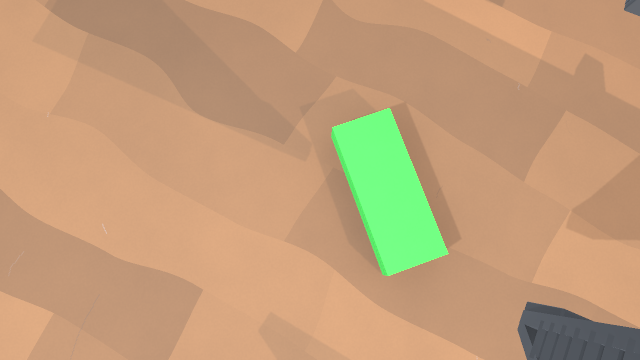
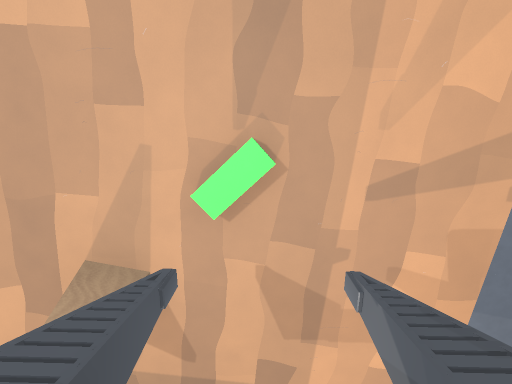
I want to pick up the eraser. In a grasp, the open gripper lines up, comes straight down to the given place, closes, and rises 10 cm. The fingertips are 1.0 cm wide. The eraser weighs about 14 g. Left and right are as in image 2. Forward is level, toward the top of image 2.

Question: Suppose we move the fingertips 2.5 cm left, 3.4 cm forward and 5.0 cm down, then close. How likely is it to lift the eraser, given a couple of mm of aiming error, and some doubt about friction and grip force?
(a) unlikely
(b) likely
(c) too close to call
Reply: c

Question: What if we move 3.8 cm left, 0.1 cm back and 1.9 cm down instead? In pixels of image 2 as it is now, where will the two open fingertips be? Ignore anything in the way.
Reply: (126, 260) and (268, 262)

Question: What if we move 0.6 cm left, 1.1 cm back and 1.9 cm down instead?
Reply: (179, 275) and (321, 277)

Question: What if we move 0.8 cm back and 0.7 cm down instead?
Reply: (182, 283) and (338, 286)

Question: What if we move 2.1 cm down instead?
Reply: (190, 257) and (332, 259)

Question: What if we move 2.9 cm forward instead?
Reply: (172, 224) and (349, 226)

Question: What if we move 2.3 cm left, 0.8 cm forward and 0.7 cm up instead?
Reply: (123, 269) and (301, 272)

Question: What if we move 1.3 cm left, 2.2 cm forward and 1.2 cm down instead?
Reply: (158, 229) and (315, 231)
